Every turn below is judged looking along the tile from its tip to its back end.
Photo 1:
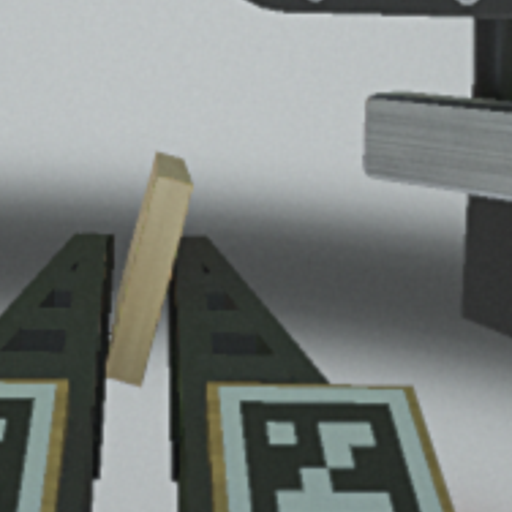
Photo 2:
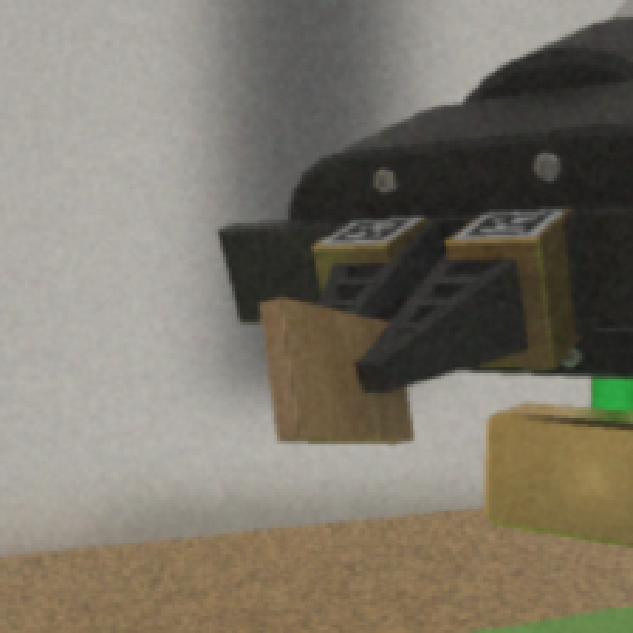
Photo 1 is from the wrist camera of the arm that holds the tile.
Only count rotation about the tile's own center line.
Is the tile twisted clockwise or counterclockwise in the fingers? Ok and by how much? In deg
Counterclockwise, 14°
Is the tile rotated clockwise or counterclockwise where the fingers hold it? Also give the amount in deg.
Counterclockwise, 14°
